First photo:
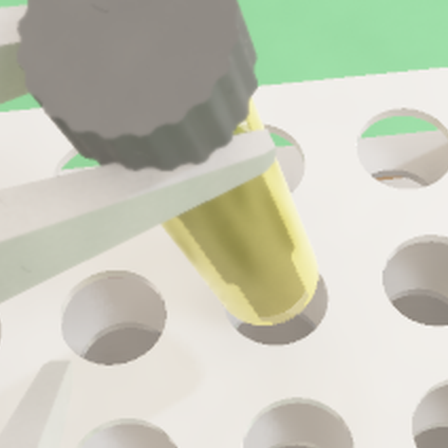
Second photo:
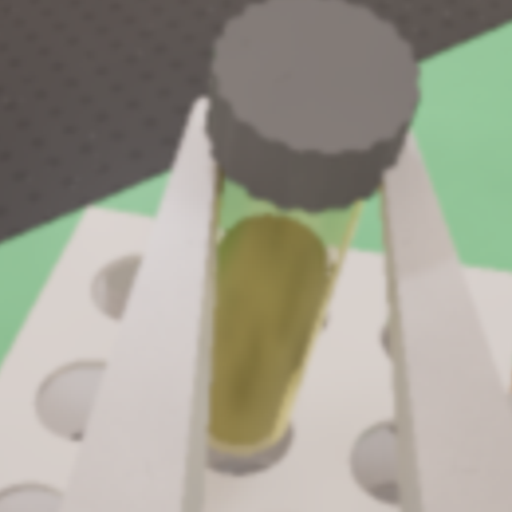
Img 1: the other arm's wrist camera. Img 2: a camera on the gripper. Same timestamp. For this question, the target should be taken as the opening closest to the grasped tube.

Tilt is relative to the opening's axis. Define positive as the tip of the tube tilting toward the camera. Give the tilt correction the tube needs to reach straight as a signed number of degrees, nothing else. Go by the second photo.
14

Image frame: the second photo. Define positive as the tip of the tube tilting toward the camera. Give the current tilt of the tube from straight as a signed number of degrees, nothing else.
-14

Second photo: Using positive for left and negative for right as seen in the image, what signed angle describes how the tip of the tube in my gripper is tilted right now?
7°

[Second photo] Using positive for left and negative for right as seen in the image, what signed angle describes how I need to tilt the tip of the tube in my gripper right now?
-7°

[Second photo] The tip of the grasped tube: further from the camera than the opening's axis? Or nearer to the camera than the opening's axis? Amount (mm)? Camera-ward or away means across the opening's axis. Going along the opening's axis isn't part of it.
2 mm nearer

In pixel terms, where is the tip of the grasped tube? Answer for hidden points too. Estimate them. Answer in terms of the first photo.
[266, 275]

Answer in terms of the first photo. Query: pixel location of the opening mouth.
[275, 297]

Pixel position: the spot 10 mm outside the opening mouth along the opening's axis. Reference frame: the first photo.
[275, 277]

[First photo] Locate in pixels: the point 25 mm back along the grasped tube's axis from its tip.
[247, 241]

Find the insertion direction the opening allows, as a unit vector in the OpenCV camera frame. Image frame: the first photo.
[-0.02, 0.44, 0.90]

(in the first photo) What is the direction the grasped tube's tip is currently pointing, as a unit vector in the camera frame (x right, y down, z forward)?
[0.13, 0.22, 0.97]

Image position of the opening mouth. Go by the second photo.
[240, 431]

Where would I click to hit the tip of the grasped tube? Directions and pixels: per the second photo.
[237, 407]

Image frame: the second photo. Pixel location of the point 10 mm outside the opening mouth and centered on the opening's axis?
[238, 405]

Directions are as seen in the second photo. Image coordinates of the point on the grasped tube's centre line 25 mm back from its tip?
[249, 357]

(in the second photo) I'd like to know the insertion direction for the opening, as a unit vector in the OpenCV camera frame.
[0.02, 0.81, 0.59]

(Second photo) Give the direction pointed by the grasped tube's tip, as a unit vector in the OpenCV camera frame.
[-0.13, 0.65, 0.75]

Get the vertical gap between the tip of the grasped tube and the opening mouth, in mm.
12

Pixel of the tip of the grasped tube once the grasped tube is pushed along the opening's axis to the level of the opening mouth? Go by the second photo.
[240, 439]

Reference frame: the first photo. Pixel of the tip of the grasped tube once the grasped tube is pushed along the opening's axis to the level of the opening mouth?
[267, 300]

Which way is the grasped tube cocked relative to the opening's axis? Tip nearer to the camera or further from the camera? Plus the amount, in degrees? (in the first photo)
13° further

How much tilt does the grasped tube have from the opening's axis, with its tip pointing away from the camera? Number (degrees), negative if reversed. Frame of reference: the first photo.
13

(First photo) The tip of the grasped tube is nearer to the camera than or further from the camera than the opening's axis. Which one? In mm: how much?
1 mm nearer

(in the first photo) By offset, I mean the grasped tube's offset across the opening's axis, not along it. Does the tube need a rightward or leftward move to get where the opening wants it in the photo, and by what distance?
Rightward, 2 mm

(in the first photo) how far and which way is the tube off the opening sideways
2 mm left
